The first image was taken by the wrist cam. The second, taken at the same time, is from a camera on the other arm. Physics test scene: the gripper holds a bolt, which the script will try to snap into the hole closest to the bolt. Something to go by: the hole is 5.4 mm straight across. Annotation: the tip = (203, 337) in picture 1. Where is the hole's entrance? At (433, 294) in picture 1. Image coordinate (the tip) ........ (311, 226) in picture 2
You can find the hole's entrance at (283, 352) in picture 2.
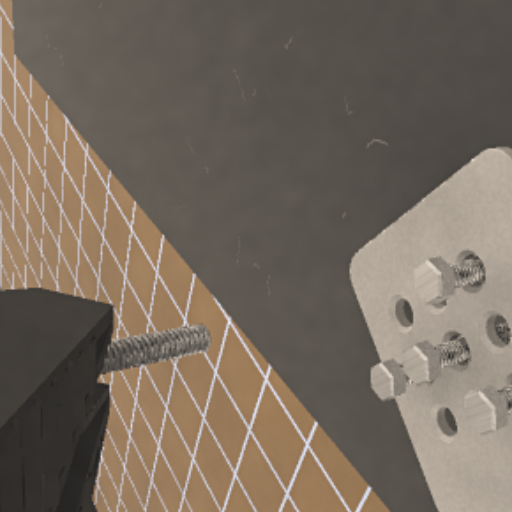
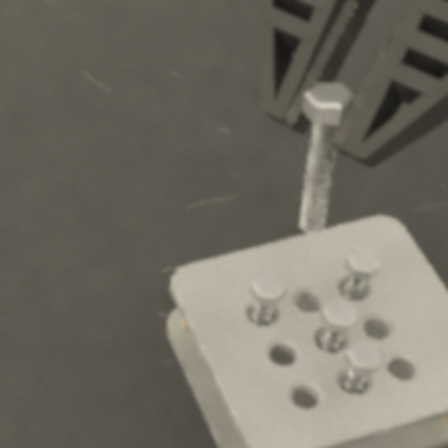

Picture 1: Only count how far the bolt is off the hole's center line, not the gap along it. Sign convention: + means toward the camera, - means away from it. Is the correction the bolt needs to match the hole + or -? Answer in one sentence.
The correction is +.
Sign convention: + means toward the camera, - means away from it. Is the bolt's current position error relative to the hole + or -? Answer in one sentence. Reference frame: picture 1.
The error is -.
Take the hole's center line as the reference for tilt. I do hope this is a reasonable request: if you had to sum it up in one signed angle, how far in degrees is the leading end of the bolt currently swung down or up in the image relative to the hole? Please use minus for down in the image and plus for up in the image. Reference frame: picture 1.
-3°
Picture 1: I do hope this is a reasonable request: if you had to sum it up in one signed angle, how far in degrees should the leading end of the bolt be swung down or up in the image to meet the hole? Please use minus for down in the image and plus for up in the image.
+3°
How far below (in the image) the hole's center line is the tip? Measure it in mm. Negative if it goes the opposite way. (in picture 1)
-2.4
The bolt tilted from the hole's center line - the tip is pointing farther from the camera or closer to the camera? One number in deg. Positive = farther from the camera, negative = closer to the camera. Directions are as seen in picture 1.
9
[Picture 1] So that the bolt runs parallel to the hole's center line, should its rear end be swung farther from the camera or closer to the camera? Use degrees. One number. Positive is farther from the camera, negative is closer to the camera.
9
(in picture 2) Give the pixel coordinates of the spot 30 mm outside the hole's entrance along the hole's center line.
(312, 251)
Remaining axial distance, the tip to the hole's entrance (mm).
39.0 mm
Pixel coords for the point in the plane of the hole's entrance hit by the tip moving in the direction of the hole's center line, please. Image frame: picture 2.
(274, 363)
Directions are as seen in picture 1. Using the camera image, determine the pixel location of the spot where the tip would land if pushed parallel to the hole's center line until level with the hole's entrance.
(421, 283)
